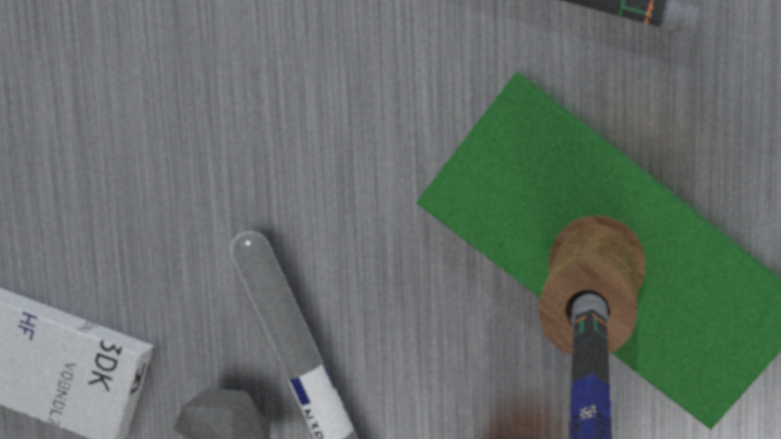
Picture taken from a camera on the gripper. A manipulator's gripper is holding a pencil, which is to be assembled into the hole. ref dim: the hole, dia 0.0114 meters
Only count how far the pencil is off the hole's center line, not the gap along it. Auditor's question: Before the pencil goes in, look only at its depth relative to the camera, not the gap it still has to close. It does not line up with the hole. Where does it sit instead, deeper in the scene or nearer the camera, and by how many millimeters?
Nearer the camera, 1.2 mm
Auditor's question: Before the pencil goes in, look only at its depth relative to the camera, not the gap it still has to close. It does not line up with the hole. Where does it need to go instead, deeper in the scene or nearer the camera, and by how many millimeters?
Deeper in the scene, 1.2 mm
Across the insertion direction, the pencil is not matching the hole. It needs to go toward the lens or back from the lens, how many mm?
Back from the lens, 1.2 mm.
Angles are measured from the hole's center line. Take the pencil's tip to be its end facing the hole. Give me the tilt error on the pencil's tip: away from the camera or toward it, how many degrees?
Toward the camera, 3°
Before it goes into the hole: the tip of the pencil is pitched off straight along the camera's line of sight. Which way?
Toward the lens
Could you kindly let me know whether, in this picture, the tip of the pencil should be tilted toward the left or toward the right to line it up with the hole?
The tip should be tilted toward the right.
